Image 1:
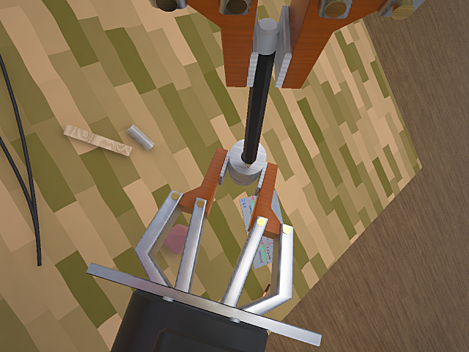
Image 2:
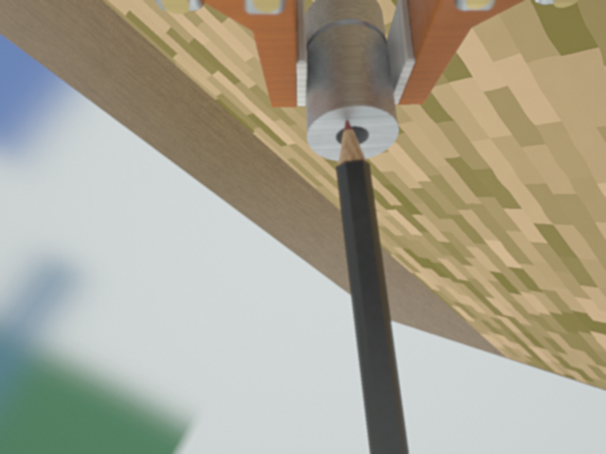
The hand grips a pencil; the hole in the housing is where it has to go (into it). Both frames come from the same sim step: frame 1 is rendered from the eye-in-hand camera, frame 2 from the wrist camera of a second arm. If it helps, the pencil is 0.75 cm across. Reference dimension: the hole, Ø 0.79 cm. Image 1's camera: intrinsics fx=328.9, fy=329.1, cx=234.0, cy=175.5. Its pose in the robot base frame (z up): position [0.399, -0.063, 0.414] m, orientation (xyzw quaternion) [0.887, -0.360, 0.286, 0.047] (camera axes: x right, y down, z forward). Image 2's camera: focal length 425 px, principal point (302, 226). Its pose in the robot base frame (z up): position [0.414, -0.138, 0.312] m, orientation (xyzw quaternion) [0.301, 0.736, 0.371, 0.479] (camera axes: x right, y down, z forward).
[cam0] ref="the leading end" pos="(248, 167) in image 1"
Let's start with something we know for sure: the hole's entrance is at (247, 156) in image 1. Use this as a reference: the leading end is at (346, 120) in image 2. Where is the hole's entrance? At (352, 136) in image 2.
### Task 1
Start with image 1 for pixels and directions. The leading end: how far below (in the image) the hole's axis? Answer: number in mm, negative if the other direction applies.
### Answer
6
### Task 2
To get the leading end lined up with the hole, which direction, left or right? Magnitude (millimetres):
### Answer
0 mm
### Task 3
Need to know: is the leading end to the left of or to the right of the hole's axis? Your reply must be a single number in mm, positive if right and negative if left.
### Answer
0
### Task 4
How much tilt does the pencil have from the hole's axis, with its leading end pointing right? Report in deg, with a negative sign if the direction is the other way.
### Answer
1
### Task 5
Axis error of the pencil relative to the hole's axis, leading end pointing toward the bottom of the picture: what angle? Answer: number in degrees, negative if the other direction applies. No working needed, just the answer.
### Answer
13
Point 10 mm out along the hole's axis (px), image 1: (249, 151)
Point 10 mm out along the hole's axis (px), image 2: (355, 172)
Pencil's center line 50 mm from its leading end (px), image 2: (376, 353)
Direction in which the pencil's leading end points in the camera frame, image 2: [-0.10, -0.98, 0.20]
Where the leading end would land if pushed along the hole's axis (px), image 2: (346, 119)
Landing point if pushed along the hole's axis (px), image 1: (248, 167)
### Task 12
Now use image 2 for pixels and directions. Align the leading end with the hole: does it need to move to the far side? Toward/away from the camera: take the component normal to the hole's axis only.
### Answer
Yes
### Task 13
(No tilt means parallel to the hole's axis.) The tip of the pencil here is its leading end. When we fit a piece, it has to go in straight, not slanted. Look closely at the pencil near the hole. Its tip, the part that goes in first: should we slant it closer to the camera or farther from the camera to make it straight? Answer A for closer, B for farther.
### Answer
B
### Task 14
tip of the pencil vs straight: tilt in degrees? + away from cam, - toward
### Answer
-13°
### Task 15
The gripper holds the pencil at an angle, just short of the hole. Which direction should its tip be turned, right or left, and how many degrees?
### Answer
Right, 3 degrees
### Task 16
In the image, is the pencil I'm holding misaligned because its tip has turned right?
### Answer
No
